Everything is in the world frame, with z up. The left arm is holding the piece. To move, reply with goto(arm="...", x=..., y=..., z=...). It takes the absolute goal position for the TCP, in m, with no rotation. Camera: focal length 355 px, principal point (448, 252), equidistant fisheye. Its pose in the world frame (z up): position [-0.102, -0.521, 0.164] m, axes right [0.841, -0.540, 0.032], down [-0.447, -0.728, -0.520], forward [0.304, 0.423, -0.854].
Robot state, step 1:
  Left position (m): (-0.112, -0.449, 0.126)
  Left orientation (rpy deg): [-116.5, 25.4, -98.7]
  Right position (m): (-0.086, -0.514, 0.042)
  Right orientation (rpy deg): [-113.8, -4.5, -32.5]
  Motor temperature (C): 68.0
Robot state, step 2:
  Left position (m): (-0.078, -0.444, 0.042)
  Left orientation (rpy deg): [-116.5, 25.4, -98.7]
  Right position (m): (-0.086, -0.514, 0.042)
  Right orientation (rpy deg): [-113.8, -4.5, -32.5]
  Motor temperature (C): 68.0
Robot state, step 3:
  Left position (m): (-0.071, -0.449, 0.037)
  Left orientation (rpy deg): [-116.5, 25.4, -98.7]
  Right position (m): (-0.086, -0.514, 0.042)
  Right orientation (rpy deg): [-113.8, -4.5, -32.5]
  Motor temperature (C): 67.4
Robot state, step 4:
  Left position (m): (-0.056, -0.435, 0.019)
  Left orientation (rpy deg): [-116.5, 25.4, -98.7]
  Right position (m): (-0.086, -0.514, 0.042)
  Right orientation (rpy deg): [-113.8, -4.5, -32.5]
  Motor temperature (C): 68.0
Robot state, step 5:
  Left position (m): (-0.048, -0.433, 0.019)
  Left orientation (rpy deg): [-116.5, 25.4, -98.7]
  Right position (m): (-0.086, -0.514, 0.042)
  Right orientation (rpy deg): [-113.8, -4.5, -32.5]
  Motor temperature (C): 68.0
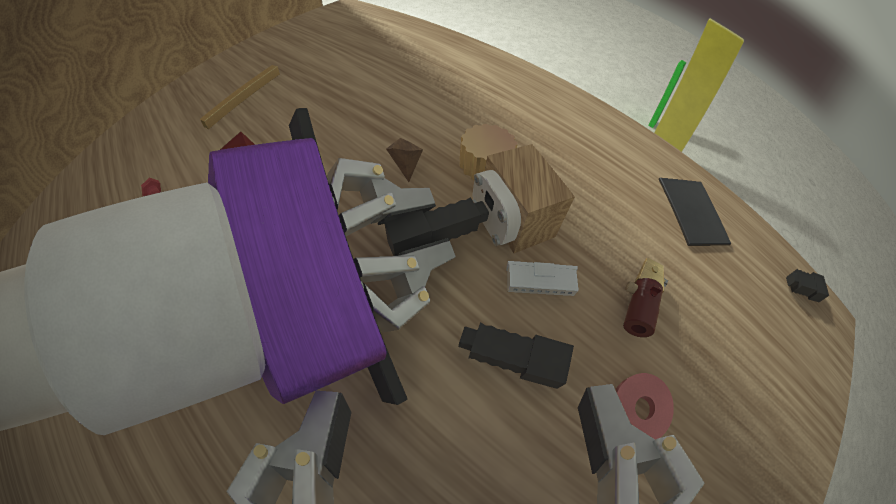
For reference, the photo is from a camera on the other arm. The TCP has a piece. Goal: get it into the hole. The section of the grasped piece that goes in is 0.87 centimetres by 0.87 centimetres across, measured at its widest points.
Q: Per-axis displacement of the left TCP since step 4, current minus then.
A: (0.008, 0.002, 0.000)
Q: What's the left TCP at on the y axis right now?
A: -0.433 m
